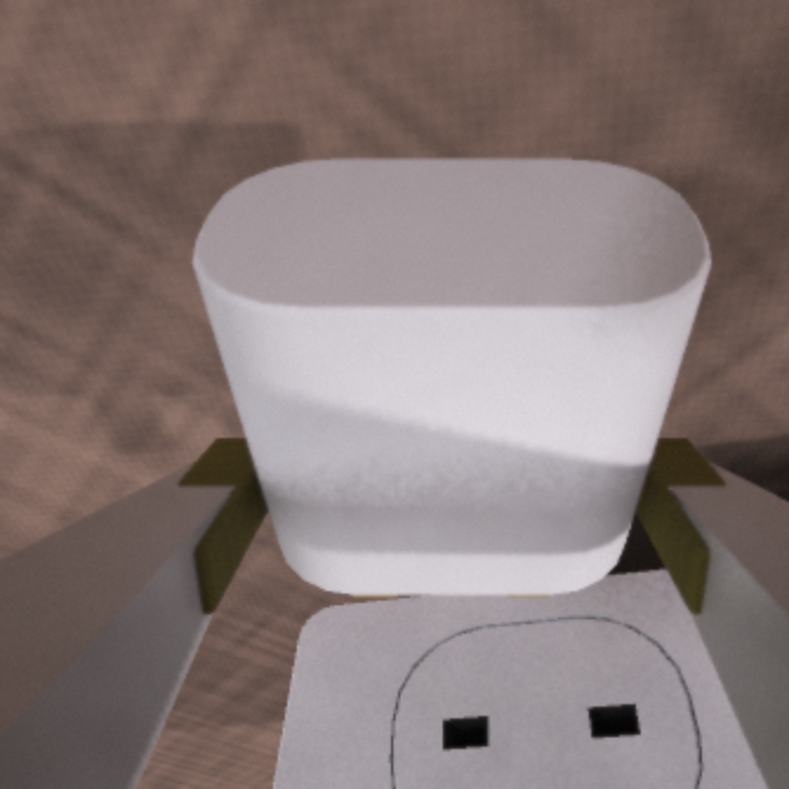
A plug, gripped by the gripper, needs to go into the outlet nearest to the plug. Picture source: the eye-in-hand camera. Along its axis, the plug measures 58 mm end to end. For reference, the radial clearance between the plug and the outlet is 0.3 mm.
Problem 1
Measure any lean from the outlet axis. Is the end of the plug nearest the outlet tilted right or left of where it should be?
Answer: left

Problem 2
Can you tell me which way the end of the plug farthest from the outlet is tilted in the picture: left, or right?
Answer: Right

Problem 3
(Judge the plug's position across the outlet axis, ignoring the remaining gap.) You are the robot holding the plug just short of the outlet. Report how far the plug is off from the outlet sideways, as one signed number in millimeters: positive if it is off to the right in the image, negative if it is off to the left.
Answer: -6 mm

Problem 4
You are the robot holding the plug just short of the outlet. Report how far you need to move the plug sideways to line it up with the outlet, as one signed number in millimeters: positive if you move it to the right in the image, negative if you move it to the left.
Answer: +6 mm

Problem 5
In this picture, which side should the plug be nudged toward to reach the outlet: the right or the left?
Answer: It should be nudged toward the right.

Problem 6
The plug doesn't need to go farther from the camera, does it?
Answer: No, it doesn't.

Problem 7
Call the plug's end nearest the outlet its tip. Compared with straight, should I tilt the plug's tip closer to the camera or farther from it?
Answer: Closer to the camera.

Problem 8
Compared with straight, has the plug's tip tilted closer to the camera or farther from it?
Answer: Farther from the camera.

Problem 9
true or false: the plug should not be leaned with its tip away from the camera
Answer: true
